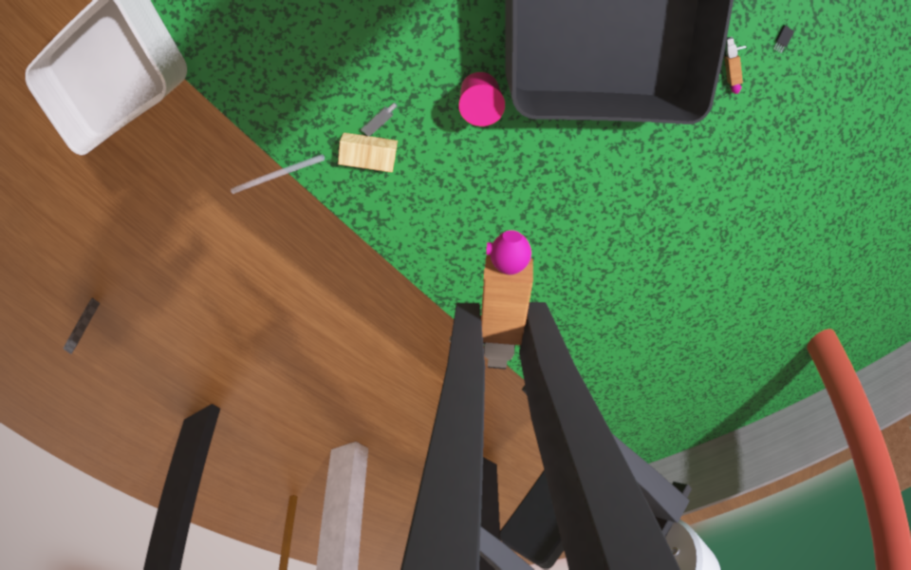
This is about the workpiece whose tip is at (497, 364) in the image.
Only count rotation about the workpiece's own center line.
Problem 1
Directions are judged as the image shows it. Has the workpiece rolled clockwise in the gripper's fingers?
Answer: Yes
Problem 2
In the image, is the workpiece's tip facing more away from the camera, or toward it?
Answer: Away
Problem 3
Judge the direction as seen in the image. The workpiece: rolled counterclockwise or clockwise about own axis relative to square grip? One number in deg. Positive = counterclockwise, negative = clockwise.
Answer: -7
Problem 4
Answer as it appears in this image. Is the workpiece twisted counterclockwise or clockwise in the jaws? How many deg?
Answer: 7 deg clockwise
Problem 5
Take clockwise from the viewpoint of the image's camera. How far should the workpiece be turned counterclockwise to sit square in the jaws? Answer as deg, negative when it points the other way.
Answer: 7
